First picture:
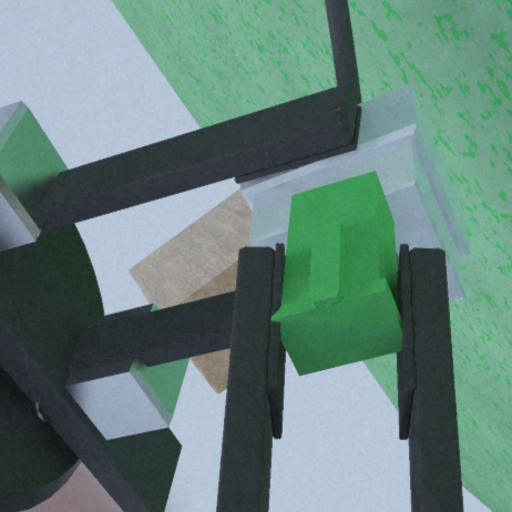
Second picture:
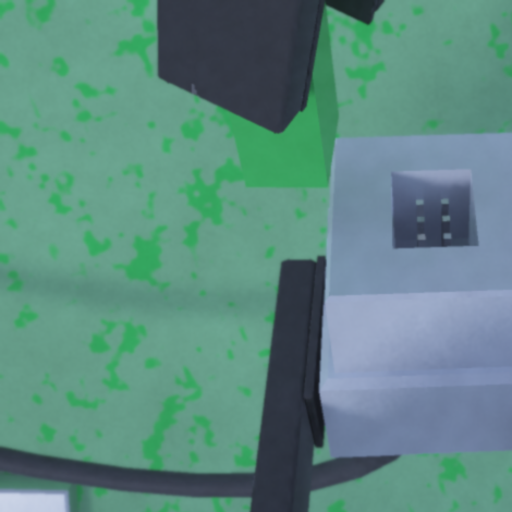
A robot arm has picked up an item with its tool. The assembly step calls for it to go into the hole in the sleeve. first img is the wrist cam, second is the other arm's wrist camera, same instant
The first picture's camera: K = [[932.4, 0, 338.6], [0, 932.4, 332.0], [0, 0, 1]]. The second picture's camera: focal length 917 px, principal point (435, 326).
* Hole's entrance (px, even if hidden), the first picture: (360, 271)
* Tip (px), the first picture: (343, 207)
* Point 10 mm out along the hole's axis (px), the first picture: (362, 318)
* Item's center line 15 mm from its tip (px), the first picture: (342, 282)
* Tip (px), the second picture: (294, 152)
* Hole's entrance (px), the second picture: (433, 207)
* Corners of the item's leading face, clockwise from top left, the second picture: (263, 117), (339, 117), (328, 190), (246, 189)
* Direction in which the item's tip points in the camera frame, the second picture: [0.01, 0.64, 0.77]
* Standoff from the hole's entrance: 5 mm
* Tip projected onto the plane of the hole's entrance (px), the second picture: (300, 191)
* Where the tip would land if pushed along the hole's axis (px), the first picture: (343, 186)
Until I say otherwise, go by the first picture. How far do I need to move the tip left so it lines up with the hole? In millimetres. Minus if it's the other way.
-2
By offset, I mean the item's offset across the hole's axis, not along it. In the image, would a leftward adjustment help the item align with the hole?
No
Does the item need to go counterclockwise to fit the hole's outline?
Yes
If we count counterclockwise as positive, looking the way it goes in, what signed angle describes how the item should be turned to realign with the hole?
4.1°
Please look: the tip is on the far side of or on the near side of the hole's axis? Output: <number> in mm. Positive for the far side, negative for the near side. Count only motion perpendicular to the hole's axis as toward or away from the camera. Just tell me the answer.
-13
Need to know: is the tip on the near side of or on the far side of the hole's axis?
Near side
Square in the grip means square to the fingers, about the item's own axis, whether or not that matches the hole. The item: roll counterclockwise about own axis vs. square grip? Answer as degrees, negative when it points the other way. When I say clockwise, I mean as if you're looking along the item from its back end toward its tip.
+19.4
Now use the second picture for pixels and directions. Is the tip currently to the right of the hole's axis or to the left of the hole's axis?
Left
